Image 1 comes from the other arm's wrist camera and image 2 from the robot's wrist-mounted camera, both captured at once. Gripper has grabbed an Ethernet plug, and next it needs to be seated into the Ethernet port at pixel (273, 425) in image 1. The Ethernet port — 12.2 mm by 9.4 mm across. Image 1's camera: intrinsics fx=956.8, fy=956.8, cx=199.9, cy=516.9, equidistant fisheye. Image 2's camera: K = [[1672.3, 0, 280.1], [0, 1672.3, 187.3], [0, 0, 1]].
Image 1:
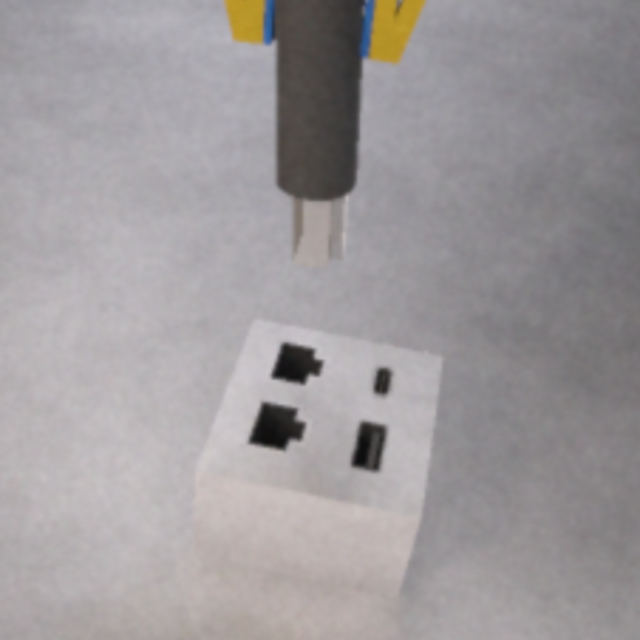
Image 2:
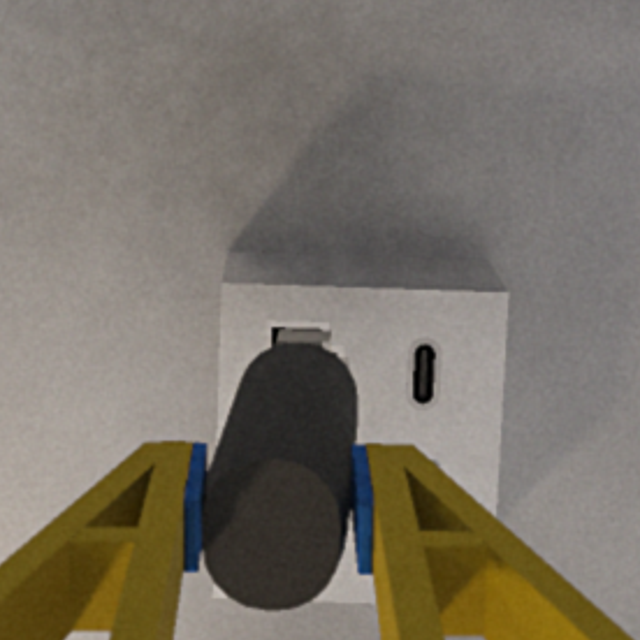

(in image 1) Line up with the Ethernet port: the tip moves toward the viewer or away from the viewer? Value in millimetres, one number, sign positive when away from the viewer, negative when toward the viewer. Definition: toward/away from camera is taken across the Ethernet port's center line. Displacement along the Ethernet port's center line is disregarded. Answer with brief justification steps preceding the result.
Image 1: tip at (314, 250), Ethernet port at (273, 425)
Image 2: tip at (305, 374), Ethernet port at (291, 499)
Let g be the gap along the axis, d the offset away from image 1's camera, and s the offset to the right in image 1
s ≈ 4.0 mm
In image 1 it looks 33.9 mm out along the axis: 0.73 g + 0.68 d - 0.01 s = 33.9
In image 2 it looks -15.7 mm out along the axis: 0.34 g - 0.94 d - 0.08 s = -15.7
Solving: g = 23.4 mm, d = 24.8 mm
=> -24.8
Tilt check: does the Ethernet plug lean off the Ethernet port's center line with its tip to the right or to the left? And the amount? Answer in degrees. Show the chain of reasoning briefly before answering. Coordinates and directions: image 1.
Tip at (314, 250)
30 mm back along its center line: (318, 106)
If it were straight, that would be at (330, 107)
The difference has a component of 12.1 px to the left
At about 5.83 px/mm, that's 12.1 / 5.83 = 2.1 mm
Its back end leans asin(2.1 / 30) = 4° that way, so its tip points to the right
=> 4° right
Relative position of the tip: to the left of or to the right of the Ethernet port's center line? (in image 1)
right
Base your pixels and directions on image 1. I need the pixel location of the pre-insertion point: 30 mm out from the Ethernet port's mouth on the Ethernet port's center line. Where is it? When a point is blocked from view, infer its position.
(287, 293)
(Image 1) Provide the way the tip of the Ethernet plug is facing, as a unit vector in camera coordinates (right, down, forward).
[0.04, 0.67, 0.74]
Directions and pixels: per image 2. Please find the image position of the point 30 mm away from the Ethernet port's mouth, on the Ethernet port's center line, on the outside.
(291, 581)
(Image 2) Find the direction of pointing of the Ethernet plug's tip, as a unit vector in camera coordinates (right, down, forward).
[0.07, -0.16, 0.98]
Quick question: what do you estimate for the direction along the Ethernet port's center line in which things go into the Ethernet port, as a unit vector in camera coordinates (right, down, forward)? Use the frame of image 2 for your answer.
[0.00, -0.16, 0.99]
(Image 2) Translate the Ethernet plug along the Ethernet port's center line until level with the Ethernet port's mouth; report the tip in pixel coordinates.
(303, 329)
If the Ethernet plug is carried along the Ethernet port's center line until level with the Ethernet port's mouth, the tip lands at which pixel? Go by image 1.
(303, 346)
